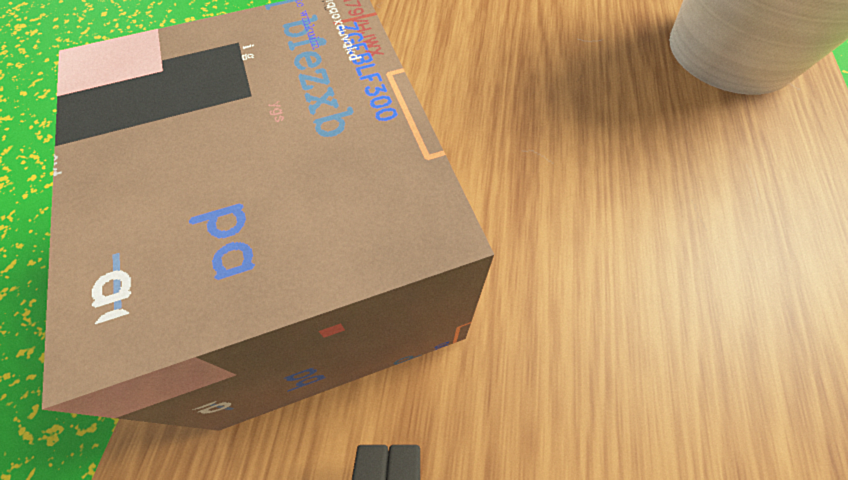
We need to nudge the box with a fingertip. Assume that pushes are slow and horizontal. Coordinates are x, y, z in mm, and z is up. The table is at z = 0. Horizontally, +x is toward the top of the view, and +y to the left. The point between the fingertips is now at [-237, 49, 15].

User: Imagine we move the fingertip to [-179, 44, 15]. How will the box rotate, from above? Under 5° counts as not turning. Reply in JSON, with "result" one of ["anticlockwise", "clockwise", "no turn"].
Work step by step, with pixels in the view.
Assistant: The push goes from [389, 463] to [410, 266].
In the view, it goes mostly up.
The center of mass is at [288, 213]. Projected to the push's height, it's at [304, 242].
The push's line passes right of the center of mass.
Pushing up, right of the center of mass, turns it counterclockwise.
Answer: {"result": "anticlockwise"}
